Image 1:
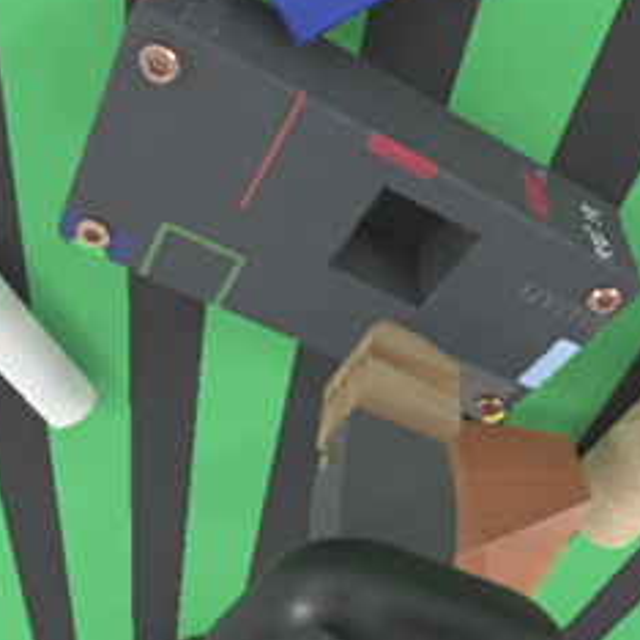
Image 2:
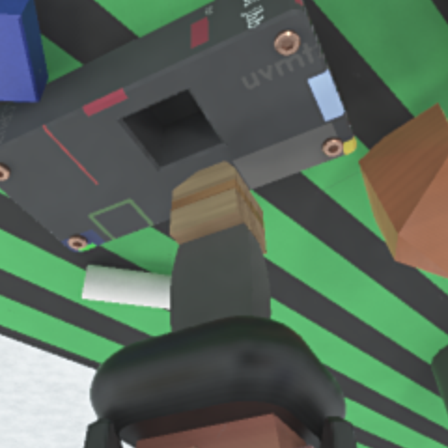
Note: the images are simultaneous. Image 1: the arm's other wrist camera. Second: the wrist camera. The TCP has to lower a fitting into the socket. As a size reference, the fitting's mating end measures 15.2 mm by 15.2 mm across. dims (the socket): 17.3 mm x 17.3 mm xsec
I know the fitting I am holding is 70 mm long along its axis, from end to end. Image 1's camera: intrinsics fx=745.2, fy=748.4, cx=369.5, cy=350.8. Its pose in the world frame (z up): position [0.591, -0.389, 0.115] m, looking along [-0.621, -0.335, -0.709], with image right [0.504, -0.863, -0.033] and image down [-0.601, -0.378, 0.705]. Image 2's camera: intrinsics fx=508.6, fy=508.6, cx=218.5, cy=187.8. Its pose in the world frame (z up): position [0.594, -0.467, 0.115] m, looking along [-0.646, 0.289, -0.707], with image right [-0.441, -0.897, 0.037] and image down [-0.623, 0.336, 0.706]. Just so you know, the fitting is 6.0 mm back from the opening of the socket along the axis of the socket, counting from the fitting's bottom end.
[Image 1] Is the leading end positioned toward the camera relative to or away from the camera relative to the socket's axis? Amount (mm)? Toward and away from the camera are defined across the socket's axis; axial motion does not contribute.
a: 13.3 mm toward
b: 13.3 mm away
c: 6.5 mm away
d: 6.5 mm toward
b
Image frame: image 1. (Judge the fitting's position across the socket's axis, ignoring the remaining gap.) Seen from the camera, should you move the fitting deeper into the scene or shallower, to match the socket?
Shallower
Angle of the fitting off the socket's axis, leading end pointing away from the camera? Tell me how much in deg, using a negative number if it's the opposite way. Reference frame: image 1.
1.0
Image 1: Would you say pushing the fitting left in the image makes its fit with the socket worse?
Yes
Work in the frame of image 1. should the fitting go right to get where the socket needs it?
yes
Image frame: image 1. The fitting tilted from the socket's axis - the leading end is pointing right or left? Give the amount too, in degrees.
1.1° right
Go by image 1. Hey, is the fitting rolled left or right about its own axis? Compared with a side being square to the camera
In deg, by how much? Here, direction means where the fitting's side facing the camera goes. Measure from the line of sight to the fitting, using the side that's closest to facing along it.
28.9° right
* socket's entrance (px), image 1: (403, 254)
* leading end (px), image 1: (392, 342)
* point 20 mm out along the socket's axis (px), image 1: (403, 343)
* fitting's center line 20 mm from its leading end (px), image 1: (387, 436)
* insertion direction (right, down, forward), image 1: [0.03, -0.70, 0.71]
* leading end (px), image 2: (218, 176)
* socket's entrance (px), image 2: (173, 133)
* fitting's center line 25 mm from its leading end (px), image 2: (219, 261)
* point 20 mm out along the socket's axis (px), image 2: (170, 194)
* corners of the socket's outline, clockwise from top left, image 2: (121, 120), (188, 91), (222, 144), (160, 169)
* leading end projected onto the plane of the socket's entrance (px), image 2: (217, 159)
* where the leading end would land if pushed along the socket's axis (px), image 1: (392, 317)
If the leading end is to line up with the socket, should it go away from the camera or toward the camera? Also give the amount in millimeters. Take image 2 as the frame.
8.3 mm toward
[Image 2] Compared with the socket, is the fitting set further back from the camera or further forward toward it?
Further back
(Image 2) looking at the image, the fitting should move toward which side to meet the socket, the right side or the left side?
the left side
